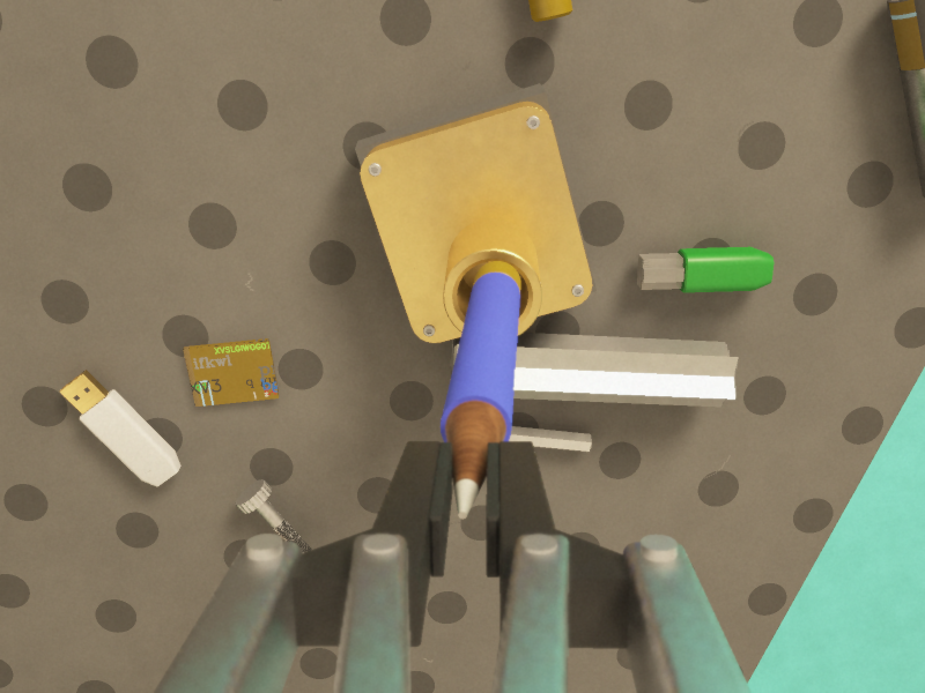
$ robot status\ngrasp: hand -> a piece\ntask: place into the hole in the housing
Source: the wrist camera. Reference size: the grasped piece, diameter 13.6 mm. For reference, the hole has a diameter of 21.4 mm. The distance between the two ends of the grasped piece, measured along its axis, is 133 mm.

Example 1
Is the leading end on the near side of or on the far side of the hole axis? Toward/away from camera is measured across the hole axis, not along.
near side
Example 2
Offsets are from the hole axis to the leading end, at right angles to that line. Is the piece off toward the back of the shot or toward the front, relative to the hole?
Toward the front
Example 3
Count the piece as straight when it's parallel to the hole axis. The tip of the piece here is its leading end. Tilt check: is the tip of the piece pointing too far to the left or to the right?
right
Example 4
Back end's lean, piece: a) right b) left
b
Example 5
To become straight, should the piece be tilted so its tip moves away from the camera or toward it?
It should be tilted so its tip moves toward the camera.
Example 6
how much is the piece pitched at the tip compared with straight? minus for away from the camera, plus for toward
-2.9°
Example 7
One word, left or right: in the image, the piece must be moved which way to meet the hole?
left
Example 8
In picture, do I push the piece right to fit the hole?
No
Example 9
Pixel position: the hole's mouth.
(492, 297)
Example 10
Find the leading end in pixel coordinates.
(497, 282)
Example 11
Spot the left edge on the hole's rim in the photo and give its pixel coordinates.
(456, 297)
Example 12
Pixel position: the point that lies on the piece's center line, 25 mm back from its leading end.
(493, 308)
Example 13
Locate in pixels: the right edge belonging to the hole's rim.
(528, 296)
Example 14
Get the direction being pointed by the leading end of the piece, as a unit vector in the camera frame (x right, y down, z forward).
[0.08, -0.35, 0.93]
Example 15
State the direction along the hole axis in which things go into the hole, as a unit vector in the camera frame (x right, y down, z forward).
[0.03, -0.40, 0.92]
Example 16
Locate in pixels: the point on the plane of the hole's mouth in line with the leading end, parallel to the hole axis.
(497, 278)
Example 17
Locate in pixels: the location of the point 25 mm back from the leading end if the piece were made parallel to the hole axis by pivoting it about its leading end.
(498, 313)
